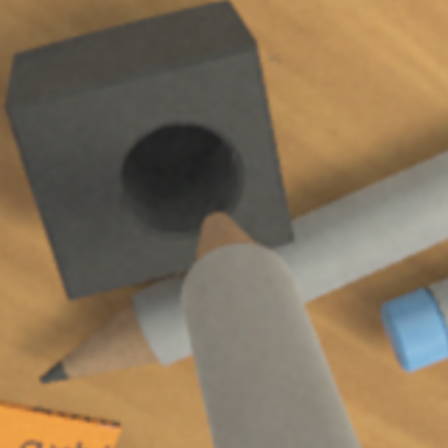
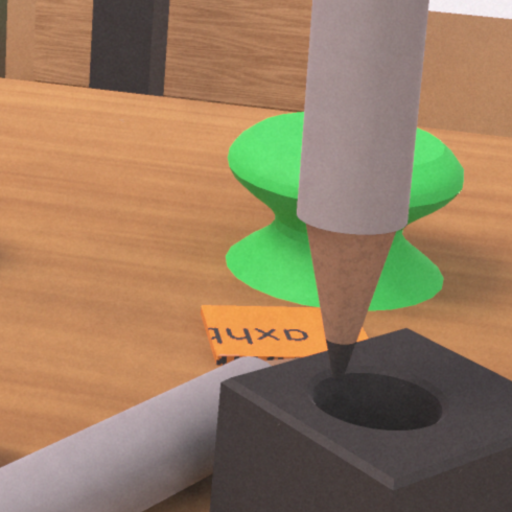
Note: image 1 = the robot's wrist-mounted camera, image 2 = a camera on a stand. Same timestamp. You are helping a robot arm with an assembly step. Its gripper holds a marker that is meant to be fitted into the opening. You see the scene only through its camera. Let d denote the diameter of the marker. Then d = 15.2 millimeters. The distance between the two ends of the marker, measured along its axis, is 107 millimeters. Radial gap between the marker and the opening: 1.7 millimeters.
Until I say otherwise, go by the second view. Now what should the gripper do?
Shift the marker 6 mm to the right. Then slide it straight in.
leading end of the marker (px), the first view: (211, 207)
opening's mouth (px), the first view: (180, 182)
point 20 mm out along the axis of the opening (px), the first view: (196, 242)
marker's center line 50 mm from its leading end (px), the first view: (276, 419)
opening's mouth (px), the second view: (377, 396)
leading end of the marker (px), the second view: (337, 377)
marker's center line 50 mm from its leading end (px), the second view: (367, 31)
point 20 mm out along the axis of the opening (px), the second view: (394, 266)
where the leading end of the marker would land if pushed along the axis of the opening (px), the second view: (336, 389)
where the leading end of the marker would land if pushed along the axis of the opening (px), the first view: (210, 201)
